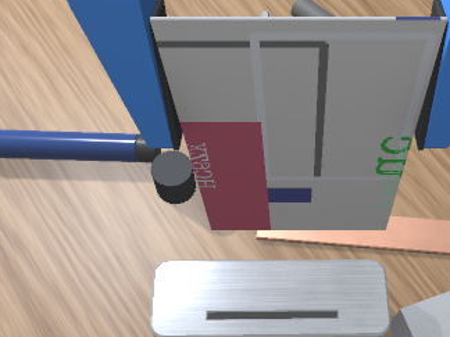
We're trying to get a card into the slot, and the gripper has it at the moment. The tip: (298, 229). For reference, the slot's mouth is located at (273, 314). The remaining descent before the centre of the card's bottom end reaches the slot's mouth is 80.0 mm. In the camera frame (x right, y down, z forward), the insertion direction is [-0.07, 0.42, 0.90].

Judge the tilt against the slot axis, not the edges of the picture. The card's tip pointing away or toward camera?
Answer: toward
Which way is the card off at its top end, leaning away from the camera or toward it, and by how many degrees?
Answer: Away from the camera, 2°
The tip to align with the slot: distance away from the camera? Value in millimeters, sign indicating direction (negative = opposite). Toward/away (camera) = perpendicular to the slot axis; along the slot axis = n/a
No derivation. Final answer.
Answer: -5
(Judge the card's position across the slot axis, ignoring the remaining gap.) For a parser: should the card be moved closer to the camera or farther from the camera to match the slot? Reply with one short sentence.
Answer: It should be moved closer to the camera.
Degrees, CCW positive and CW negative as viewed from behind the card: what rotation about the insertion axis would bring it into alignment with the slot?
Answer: 2°
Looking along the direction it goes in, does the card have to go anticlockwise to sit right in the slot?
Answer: Yes
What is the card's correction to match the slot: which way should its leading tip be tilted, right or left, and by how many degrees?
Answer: Left, 4 degrees
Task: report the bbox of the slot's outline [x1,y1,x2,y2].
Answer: [207, 310, 338, 319]
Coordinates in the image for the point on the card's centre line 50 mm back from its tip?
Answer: (298, 134)
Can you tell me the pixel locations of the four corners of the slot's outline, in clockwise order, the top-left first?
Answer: (207, 312), (338, 310), (338, 317), (207, 319)
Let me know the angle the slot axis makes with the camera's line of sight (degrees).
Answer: 16°
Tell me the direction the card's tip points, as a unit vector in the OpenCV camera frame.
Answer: [0.00, 0.45, 0.89]
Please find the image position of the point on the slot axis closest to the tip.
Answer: (280, 240)
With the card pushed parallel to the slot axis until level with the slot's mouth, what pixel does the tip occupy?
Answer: (286, 306)
